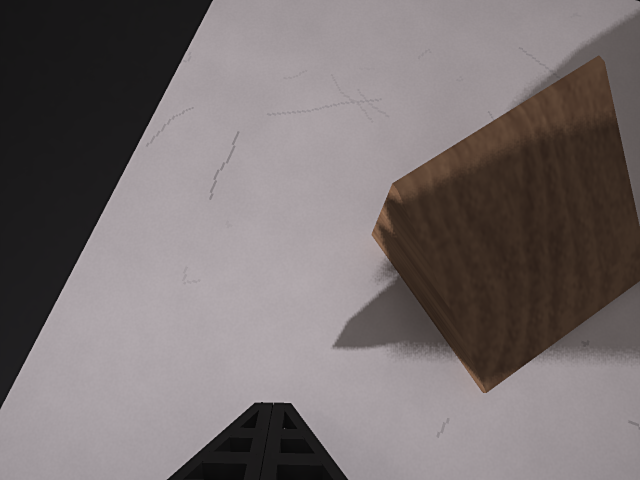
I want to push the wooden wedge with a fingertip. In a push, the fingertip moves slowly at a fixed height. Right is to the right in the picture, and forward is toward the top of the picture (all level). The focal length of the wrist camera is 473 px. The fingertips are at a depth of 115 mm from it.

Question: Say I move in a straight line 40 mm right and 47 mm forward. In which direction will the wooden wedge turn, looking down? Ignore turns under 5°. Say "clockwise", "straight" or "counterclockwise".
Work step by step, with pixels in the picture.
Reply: The push goes from (273, 409) to (427, 224).
In the picture, it goes mostly up.
The center of mass is at (507, 219).
The push's line passes left of the center of mass.
Pushing up, left of the center of mass, turns it clockwise.
Answer: clockwise

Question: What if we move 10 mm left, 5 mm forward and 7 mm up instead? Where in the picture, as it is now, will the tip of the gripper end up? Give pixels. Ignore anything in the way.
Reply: (227, 389)

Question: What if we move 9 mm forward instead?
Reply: (274, 369)

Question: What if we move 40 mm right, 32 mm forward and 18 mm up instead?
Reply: (449, 266)

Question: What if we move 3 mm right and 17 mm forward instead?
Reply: (286, 339)

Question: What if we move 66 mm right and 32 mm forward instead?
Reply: (527, 280)
